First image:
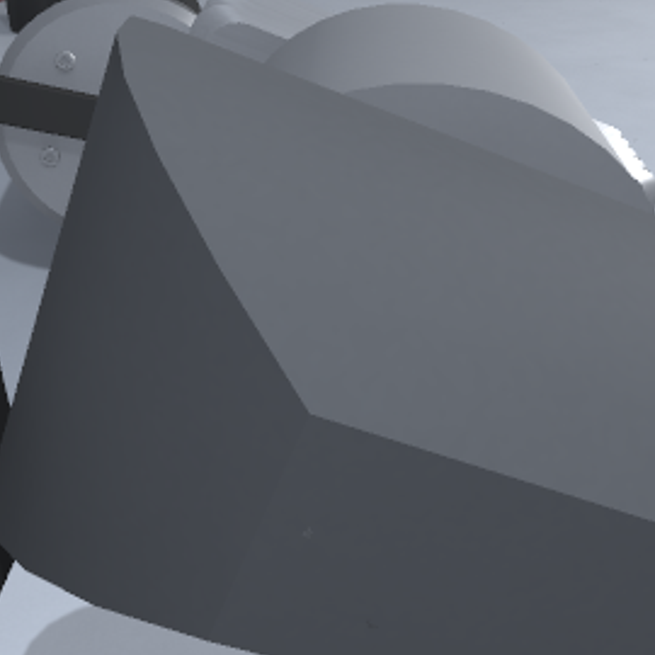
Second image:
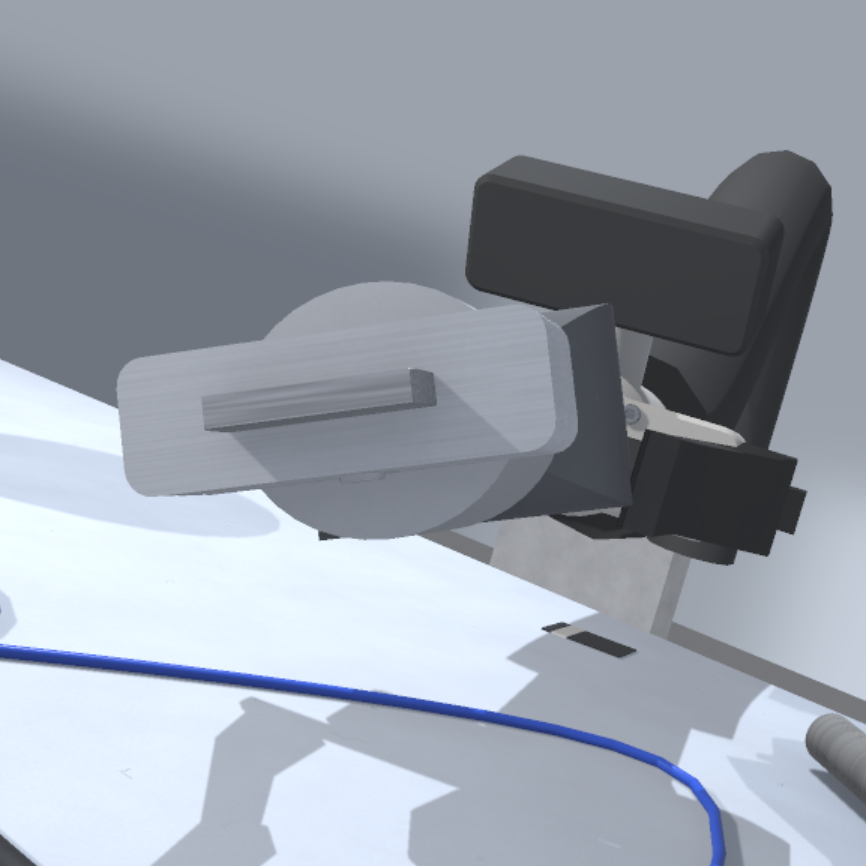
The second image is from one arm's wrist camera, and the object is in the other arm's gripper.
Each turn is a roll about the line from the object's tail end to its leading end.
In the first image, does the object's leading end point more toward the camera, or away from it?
away
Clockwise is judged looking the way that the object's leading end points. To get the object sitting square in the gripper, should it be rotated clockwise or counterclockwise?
counterclockwise
